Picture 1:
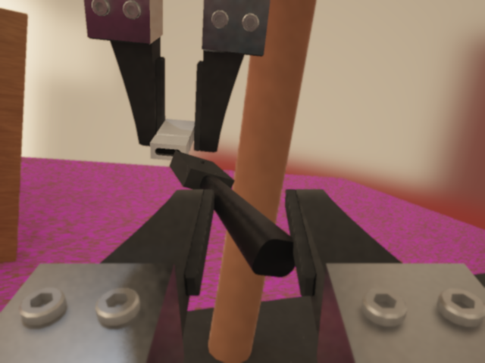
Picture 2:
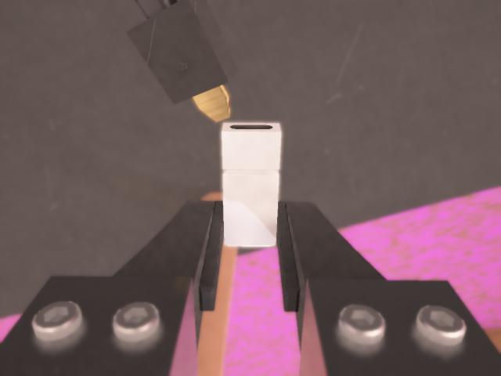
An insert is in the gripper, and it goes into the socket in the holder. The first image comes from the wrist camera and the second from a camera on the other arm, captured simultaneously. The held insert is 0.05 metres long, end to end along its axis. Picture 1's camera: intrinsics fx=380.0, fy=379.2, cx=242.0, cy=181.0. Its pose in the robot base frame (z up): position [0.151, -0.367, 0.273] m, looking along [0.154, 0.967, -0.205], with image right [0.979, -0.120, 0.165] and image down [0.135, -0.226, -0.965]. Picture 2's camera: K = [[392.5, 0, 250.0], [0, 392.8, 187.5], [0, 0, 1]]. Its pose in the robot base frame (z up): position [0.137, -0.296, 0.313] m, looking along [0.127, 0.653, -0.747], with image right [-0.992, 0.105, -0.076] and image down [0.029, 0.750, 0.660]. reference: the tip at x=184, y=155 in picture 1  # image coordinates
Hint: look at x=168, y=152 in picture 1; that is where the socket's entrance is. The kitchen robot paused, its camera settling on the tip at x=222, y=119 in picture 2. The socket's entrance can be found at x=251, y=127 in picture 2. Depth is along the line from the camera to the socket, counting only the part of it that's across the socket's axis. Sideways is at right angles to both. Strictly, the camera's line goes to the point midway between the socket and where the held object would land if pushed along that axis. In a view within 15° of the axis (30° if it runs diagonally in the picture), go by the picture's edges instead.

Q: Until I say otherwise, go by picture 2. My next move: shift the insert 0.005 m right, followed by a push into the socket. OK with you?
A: Not yet. Tilt the insert's back end 27° right, pivoting on its tip. Twist it 22° counterclockwise, as seen from its back end. Then make that move, and push it straight in.

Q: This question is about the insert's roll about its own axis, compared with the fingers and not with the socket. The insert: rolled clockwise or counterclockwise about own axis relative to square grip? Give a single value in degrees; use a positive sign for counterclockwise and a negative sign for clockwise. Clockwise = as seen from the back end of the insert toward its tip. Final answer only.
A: -28
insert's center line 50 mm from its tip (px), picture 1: x=277, y=258
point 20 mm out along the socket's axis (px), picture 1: x=151, y=184
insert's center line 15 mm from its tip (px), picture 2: x=176, y=34
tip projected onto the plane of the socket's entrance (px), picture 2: x=223, y=126
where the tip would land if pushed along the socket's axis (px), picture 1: x=185, y=154
